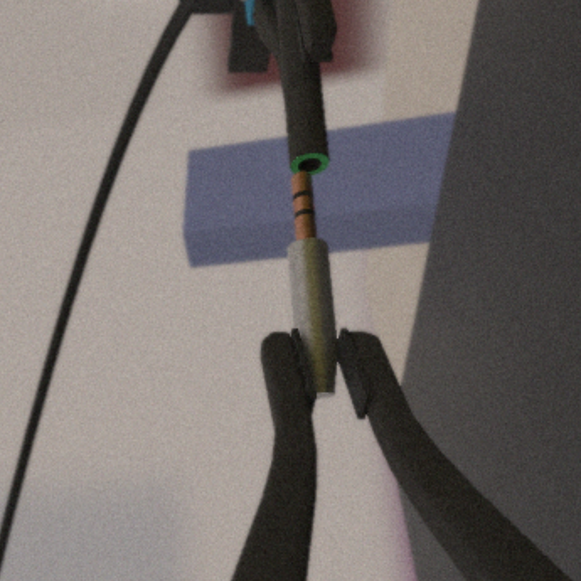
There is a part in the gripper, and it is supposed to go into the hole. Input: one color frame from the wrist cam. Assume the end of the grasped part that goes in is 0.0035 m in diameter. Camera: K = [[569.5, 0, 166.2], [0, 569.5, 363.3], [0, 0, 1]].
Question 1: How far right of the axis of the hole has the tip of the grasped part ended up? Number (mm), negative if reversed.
-1.5

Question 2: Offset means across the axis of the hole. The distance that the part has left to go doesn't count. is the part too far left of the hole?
yes

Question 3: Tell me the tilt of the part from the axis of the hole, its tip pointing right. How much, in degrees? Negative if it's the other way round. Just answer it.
0

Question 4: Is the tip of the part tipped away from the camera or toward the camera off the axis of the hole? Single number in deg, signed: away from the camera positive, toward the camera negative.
0
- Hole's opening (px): [309, 165]
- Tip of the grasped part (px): [301, 175]
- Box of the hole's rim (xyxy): [297, 157, 321, 171]
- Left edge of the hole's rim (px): [297, 167]
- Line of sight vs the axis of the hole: 56°
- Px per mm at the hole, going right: 5.9
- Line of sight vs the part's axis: 57°
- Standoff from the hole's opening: 1.8 mm
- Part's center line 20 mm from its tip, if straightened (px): [310, 280]
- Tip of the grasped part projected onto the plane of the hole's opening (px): [300, 166]
